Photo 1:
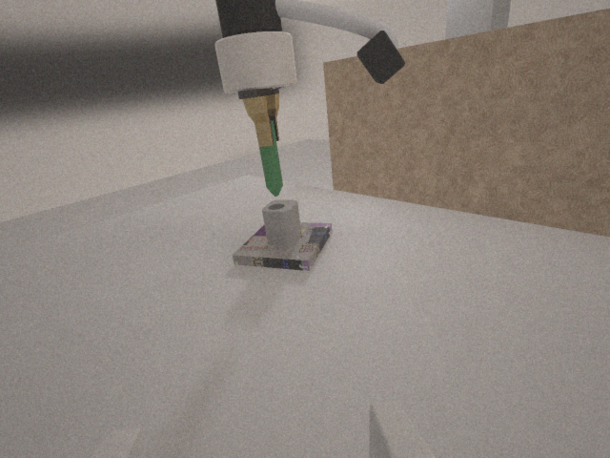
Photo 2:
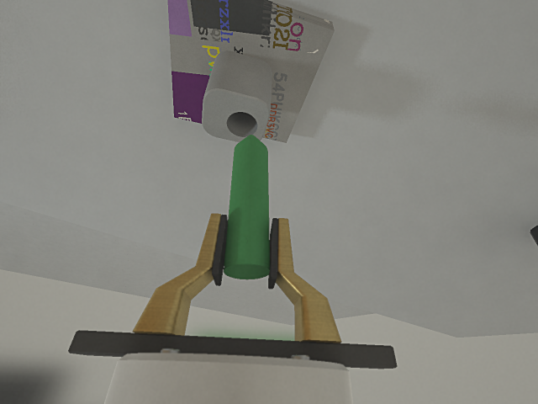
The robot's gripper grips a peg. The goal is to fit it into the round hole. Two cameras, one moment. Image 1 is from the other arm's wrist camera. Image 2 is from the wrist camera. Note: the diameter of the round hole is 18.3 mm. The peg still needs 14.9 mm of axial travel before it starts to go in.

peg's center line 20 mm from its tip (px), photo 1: (273, 177)
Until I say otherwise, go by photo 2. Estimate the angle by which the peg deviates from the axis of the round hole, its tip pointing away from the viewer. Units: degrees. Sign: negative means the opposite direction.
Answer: 0.6
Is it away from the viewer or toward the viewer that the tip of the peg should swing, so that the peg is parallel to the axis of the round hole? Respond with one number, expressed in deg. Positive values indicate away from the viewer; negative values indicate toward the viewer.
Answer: -0.6
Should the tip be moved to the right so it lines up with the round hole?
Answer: no
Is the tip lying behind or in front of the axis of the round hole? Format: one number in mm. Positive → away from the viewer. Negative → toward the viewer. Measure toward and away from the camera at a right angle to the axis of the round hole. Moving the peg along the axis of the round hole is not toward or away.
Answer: -4.5
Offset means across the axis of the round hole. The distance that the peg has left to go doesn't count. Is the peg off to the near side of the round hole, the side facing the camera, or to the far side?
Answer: near
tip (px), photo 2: (251, 138)
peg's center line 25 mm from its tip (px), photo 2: (250, 173)
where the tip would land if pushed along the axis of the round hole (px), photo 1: (278, 208)
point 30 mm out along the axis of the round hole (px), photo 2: (236, 162)
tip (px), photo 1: (276, 195)
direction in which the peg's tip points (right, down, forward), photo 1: [0.11, 0.88, 0.45]
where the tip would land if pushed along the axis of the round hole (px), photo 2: (253, 120)
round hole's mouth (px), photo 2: (242, 125)
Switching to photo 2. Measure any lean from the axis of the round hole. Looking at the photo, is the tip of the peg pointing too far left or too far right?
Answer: It's pointing too far left.
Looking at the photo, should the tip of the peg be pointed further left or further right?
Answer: It should be pointed further right.
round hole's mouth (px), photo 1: (276, 206)
